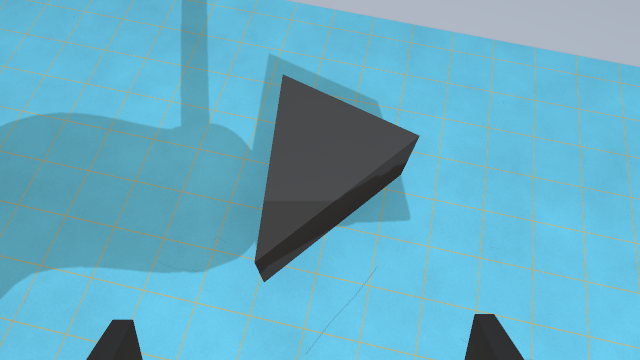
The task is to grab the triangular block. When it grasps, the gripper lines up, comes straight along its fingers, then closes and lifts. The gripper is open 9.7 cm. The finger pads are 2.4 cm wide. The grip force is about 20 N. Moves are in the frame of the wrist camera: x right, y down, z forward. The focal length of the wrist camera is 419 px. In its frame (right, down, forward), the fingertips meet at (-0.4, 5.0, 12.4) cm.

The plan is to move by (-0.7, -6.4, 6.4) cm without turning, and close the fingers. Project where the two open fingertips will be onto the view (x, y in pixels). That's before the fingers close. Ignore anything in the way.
(186, 148) and (403, 148)

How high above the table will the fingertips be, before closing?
5.3 cm

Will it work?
No

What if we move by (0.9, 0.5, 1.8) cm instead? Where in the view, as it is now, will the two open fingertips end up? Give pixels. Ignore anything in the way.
(191, 343) and (476, 338)

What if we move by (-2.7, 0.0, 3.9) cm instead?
(114, 309) and (365, 305)
